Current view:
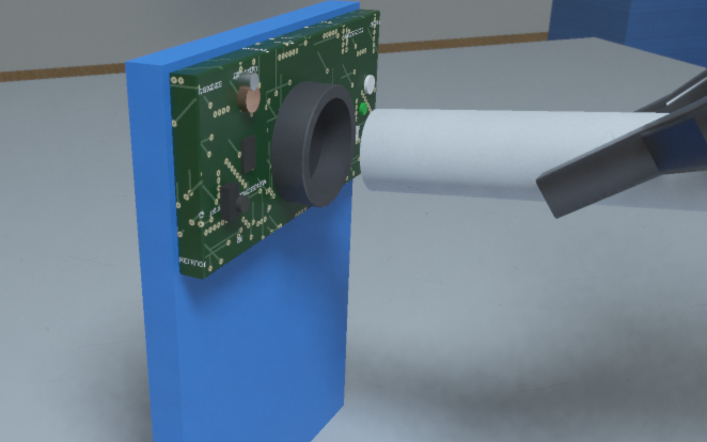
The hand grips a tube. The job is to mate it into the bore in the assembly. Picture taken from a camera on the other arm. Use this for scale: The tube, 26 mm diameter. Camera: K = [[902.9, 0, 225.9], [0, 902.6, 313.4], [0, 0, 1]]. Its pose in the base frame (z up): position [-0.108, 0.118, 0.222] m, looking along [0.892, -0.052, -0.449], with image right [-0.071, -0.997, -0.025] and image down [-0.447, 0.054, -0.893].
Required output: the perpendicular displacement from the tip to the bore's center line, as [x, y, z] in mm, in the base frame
[-7.3, 5.2, 1.8]
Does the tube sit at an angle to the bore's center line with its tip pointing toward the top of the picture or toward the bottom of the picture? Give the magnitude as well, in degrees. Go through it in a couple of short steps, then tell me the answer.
Tip at (375, 150)
50 mm back along its center line: (535, 156)
If it were straight, that would be at (533, 172)
The difference has a component of 16.0 px toward the top of the picture
At about 3.48 px/mm, that's 16.0 / 3.48 = 4.6 mm
Its tail end leans asin(4.6 / 50) = 5° that way, so its tip points toward the bottom of the picture
Answer: 5 degrees down
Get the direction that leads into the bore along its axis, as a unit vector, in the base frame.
[0.58, 0.81, 0.00]
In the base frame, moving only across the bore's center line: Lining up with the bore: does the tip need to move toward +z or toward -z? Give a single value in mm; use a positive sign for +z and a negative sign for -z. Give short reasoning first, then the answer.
Move toward the bottom of the picture ≈ 1.0 mm, along [-0.25, 0.18, -0.95]
Move away from the viewer ≈ -9.1 mm, along [0.77, -0.56, -0.31]
z: 1.0 × -0.95 + -9.1 × -0.31 = 1.9 mm
Answer: 1.9
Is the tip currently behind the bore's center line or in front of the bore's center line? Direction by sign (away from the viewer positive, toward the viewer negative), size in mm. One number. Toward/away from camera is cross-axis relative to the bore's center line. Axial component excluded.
9.1
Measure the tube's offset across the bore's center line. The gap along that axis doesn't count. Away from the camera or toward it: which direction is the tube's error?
Away from the camera.
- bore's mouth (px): (331, 147)
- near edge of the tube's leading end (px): (360, 147)
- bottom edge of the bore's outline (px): (323, 195)
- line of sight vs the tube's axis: 68 degrees
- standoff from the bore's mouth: 11.5 mm
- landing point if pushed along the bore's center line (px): (342, 145)
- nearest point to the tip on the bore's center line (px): (364, 152)
